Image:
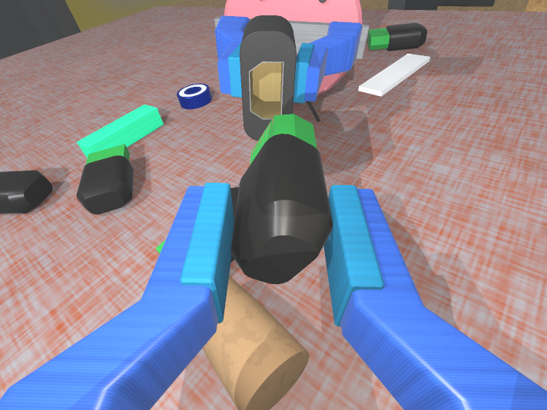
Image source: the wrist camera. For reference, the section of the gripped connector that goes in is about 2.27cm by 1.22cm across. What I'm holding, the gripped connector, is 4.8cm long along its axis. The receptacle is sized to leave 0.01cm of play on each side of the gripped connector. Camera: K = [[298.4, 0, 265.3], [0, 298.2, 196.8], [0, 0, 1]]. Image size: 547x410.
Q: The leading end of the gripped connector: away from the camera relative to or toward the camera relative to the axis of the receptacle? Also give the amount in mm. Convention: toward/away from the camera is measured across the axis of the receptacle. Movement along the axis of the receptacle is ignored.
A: 4 mm away
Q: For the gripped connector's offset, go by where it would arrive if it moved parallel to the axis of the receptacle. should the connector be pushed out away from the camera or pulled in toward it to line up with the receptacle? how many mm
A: pulled in toward the camera, 4 mm
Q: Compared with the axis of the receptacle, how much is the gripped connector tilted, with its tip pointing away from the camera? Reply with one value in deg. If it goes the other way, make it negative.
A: 0
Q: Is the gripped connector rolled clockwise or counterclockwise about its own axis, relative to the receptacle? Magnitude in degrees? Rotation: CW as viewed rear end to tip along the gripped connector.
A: 29 degrees clockwise
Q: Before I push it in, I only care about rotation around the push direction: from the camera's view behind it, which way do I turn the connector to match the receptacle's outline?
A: Counterclockwise
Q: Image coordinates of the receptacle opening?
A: [266, 92]
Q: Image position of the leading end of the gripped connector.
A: [278, 141]
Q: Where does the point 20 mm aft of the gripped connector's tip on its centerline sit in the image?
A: [278, 180]
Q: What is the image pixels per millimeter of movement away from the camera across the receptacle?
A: 2.4
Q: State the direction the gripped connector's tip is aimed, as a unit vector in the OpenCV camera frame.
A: [0.03, -0.69, 0.72]
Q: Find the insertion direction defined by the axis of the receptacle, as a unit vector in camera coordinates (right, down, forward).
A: [0.02, -0.69, 0.72]
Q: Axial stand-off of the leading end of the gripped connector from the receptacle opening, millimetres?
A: 29 mm
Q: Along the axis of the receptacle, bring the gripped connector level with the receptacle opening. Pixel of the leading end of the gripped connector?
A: [277, 102]
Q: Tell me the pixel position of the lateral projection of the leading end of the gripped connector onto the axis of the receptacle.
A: [264, 130]
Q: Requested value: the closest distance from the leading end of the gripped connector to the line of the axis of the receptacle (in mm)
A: 6
